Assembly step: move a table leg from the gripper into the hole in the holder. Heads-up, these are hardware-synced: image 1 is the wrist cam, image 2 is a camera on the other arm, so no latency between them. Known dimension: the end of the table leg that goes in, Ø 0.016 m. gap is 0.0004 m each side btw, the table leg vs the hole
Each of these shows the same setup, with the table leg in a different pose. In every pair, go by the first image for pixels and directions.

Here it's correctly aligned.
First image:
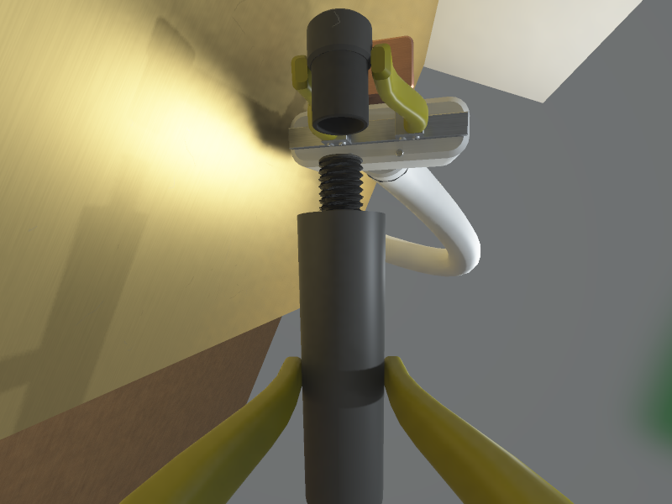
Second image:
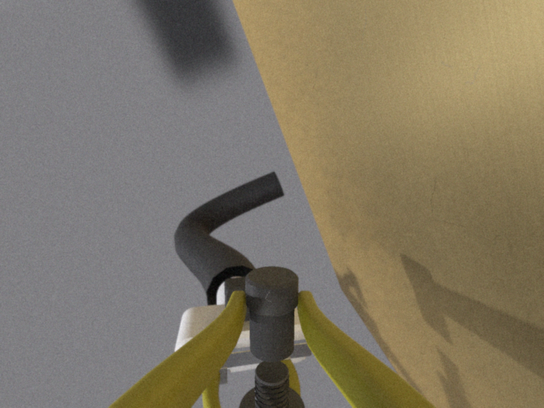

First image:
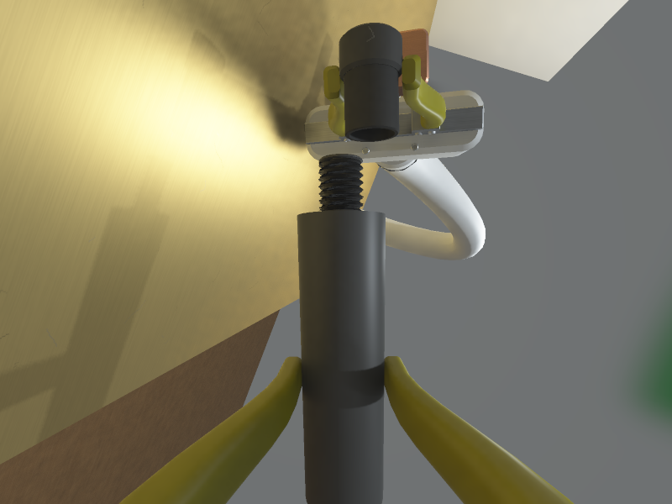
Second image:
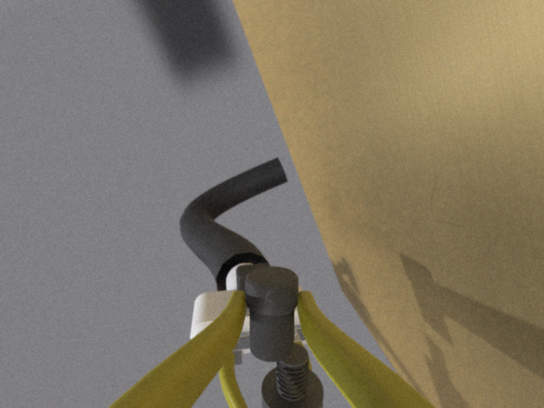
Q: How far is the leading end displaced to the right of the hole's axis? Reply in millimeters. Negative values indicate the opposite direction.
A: -11
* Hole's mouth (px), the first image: [371, 135]
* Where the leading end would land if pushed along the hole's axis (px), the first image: [340, 130]

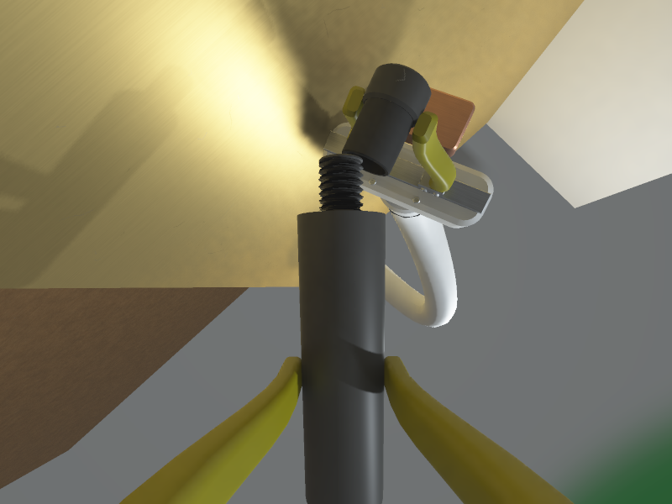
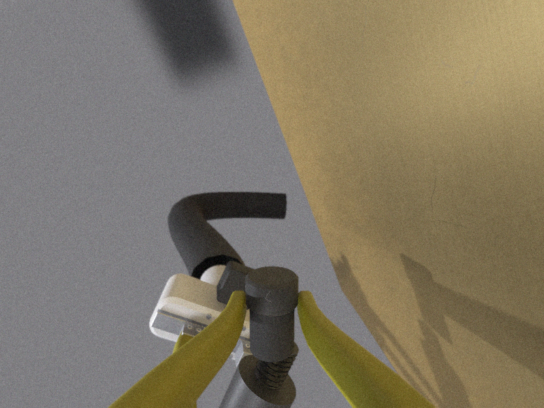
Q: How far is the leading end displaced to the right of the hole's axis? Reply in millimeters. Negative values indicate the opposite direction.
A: -9
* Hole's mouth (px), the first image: [365, 164]
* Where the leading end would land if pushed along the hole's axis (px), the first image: [346, 148]
